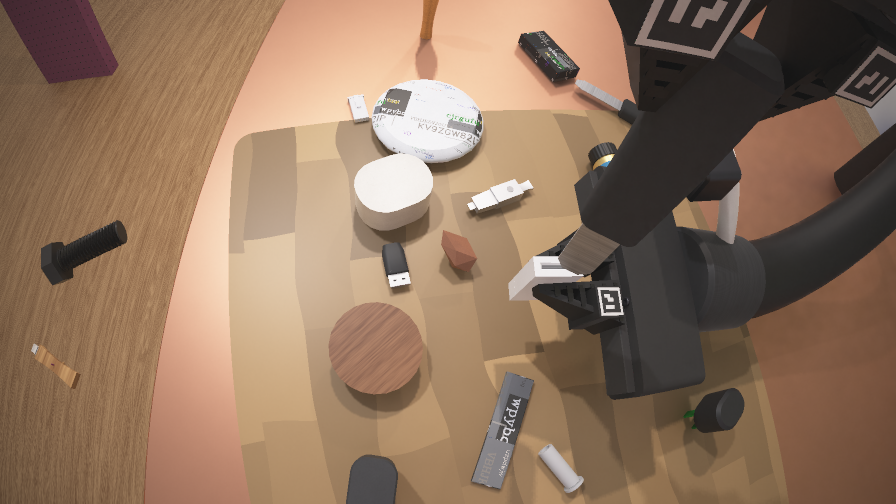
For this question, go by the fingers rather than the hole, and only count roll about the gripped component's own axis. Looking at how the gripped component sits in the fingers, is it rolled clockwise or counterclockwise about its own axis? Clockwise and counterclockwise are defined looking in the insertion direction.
clockwise
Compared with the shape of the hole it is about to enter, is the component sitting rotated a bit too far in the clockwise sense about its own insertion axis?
Yes
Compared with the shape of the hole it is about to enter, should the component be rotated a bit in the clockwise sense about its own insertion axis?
No
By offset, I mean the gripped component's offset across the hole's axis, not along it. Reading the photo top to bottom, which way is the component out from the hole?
Toward the bottom
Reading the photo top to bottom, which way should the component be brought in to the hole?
Toward the top
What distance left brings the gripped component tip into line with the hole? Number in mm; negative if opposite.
+2.0
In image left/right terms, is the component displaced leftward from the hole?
No
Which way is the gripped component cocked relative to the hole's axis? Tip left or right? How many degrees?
7 degrees right
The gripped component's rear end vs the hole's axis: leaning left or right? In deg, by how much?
7 degrees left
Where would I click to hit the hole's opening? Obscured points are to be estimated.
(558, 266)
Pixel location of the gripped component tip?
(569, 270)
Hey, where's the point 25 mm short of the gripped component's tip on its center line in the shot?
(586, 251)
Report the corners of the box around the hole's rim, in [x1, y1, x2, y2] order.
[541, 264, 575, 268]
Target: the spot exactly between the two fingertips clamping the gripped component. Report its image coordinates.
(692, 105)
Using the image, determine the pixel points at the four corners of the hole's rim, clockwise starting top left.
(541, 264), (574, 264), (575, 268), (542, 268)
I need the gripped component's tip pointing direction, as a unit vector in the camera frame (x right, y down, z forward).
[-0.01, 0.36, 0.93]
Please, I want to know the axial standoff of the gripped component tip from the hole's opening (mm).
8.1
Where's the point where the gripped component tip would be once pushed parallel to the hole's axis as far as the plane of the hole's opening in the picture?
(563, 276)
